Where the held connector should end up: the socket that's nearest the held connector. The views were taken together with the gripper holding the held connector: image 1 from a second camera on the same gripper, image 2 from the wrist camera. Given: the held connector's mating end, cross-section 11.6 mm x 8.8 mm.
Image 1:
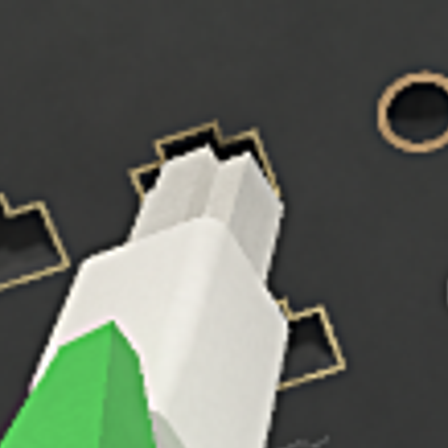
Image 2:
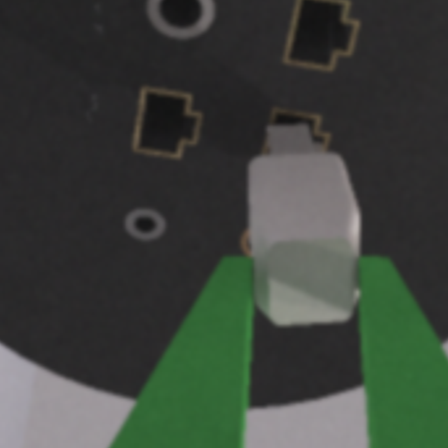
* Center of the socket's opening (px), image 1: [205, 183]
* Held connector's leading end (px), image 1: [215, 197]
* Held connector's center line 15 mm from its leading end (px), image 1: [184, 296]
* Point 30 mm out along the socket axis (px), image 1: [235, 383]
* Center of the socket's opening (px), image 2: [289, 143]
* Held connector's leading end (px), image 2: [288, 158]
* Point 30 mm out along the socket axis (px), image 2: [288, 282]
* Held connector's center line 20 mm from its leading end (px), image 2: [299, 217]
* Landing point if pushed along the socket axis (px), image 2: [288, 146]
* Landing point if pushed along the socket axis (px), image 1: [212, 182]

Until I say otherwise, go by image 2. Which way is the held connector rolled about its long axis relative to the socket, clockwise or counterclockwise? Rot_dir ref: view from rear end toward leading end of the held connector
Counterclockwise

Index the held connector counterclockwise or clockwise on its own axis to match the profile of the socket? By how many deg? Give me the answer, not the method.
12° clockwise

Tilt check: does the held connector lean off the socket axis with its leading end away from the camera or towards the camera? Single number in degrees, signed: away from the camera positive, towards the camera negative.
+15

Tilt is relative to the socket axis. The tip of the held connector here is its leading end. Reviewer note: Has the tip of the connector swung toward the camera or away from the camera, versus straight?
The tip has swung 15° away from the camera.

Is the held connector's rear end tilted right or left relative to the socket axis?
Right

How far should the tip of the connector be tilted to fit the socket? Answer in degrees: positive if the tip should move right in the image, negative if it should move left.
+5°
